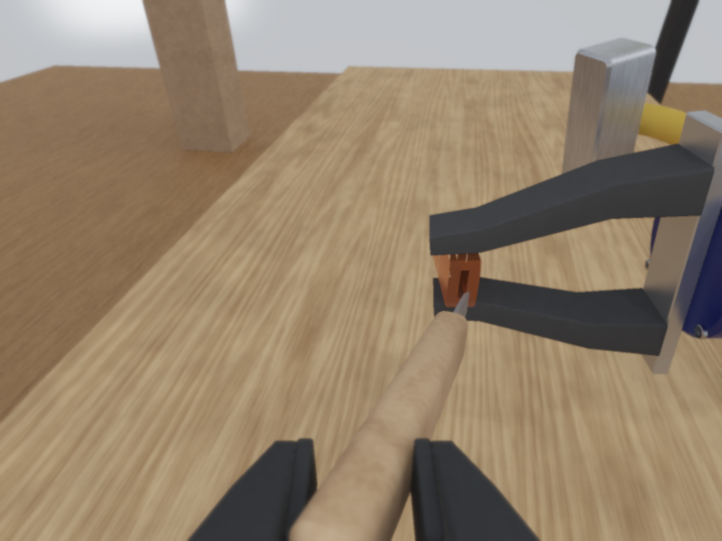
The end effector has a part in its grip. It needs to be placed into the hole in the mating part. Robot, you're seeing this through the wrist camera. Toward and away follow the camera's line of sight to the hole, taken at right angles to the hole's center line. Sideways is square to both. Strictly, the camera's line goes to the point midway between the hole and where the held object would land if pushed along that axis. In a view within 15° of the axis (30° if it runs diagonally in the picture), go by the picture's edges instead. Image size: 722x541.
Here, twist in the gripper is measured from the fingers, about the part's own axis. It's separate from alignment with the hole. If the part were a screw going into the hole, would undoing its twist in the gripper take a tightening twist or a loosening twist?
It would take a loosening twist of 4 degrees.
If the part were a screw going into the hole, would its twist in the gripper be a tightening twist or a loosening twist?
It would be a tightening twist of 4 degrees.
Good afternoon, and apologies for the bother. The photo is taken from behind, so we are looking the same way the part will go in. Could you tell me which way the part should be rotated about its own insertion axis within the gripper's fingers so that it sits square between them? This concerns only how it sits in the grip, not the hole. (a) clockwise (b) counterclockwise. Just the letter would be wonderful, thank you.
b
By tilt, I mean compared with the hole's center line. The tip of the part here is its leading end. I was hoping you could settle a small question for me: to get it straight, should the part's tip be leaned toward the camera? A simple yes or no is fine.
Yes
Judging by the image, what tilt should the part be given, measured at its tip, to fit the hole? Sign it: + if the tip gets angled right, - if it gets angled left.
-13°
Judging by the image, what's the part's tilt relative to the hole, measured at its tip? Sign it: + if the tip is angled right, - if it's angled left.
13°
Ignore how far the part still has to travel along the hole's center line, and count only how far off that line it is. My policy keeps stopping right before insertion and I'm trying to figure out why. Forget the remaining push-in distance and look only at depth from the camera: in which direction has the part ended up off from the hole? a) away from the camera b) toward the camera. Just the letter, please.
a
